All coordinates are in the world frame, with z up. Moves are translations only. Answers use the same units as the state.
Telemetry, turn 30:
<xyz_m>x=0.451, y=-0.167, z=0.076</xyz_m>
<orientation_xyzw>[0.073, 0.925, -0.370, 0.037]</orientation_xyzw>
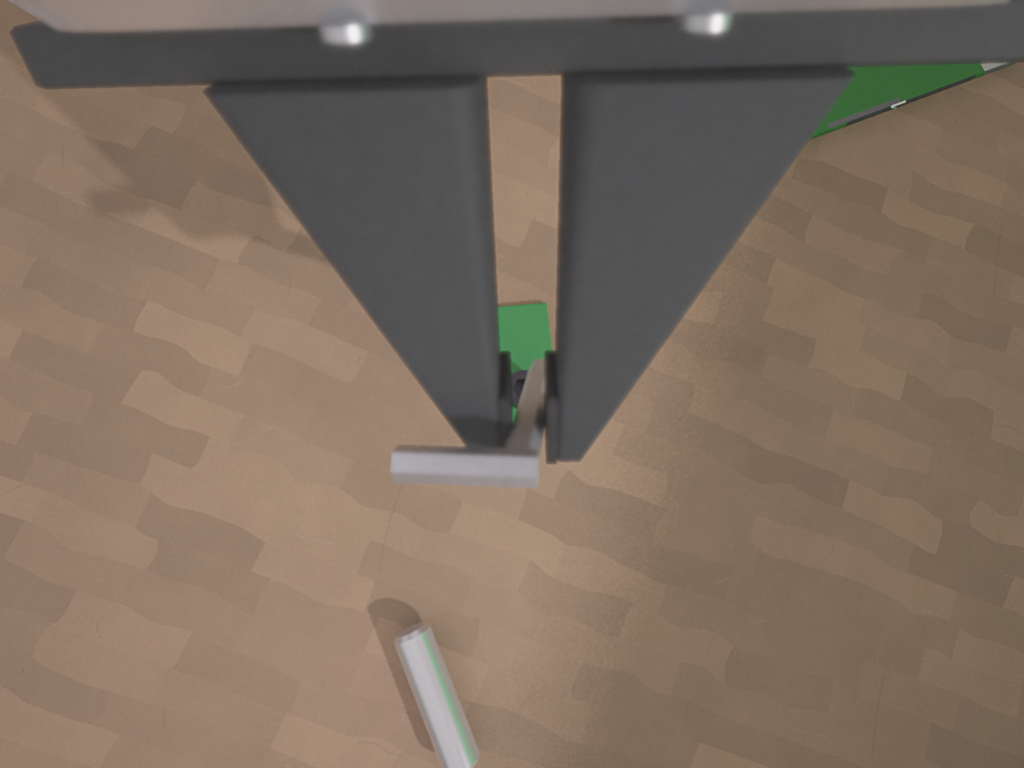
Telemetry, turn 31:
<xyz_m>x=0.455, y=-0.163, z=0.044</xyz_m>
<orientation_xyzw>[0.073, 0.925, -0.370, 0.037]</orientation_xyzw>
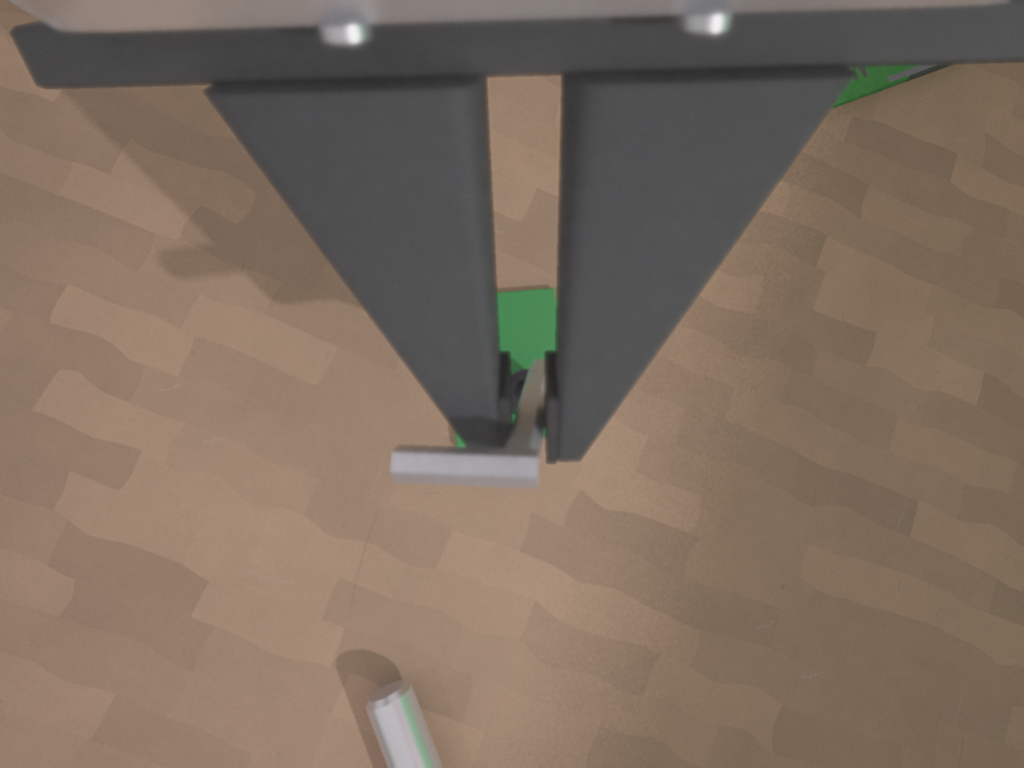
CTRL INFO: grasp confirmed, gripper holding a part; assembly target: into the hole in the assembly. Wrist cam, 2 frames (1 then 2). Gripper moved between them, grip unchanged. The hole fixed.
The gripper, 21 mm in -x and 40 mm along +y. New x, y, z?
x=0.434, y=-0.123, z=0.044
